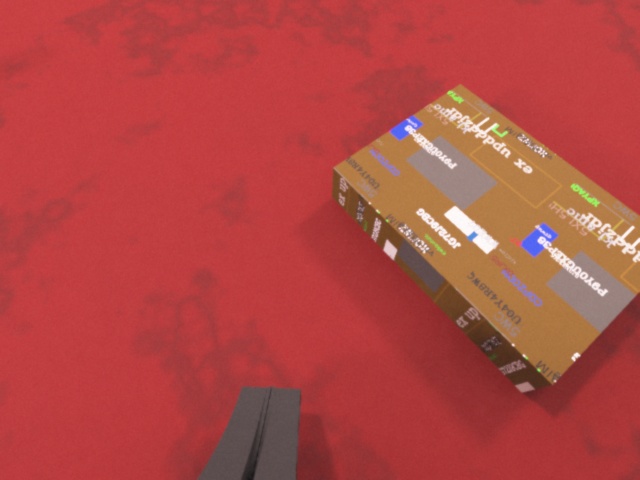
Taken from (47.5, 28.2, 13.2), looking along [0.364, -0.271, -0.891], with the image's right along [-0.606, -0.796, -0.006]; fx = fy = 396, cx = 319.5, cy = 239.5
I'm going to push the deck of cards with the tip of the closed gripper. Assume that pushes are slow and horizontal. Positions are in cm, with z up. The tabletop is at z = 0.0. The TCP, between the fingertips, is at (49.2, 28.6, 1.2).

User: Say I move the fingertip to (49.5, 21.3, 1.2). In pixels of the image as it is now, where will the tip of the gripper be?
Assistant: (448, 247)

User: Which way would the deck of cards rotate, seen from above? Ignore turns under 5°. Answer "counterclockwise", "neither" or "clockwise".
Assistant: neither

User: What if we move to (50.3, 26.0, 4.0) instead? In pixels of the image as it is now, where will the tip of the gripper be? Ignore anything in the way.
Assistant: (322, 280)

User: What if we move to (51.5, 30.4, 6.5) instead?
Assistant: (78, 318)

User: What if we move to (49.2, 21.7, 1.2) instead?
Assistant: (444, 261)
